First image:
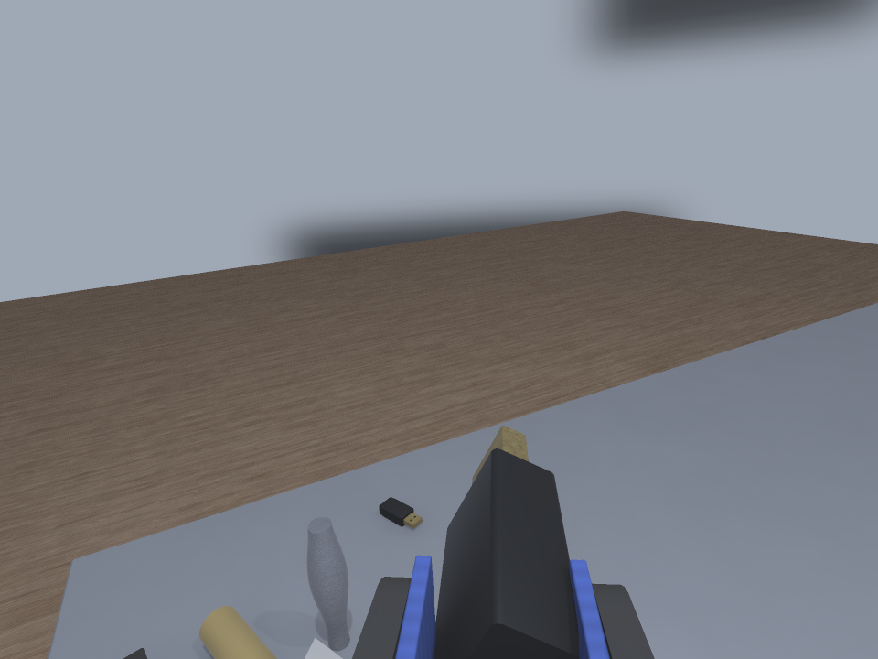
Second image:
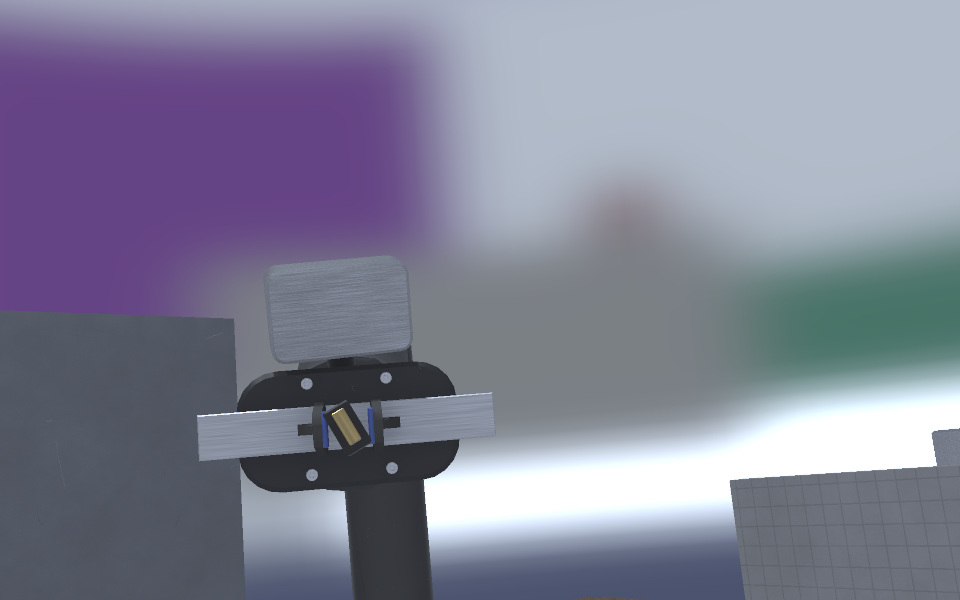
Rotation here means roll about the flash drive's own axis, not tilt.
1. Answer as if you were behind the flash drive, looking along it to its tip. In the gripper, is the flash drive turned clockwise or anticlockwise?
clockwise
